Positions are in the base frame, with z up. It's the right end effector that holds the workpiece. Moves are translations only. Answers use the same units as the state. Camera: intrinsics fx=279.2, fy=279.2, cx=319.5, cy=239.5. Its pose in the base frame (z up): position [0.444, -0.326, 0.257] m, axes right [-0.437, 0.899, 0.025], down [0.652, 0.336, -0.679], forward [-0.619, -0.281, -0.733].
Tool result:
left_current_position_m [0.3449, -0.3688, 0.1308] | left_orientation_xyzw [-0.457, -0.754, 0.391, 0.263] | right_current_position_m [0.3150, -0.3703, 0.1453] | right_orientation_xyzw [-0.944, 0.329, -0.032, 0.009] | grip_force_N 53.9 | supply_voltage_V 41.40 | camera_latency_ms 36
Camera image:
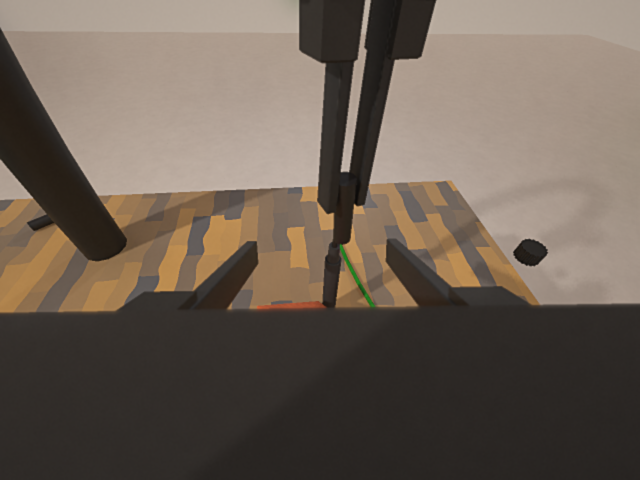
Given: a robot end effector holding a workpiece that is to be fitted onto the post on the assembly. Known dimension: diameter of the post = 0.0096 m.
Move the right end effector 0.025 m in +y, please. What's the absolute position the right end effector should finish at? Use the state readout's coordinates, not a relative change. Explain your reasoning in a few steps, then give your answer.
Now at [0.3150, -0.3703, 0.1453]
Move by [0.0000, 0.0250, 0.0000]
x: 0.3150 + 0.0000 = 0.3150
y: -0.3703 + 0.0250 = -0.3453
z: 0.1453 + 0.0000 = 0.1453
Answer: [0.3150, -0.3453, 0.1453]

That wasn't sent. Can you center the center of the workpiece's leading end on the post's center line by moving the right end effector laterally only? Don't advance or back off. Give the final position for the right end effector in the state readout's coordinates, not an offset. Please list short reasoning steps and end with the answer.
Now at [0.3150, -0.3703, 0.1453]
Move by [-0.0001, -0.0051, 0.0000]
x: 0.3150 - 0.0001 = 0.3149
y: -0.3703 - 0.0051 = -0.3754
z: 0.1453 + 0.0000 = 0.1453
Answer: [0.3149, -0.3754, 0.1453]
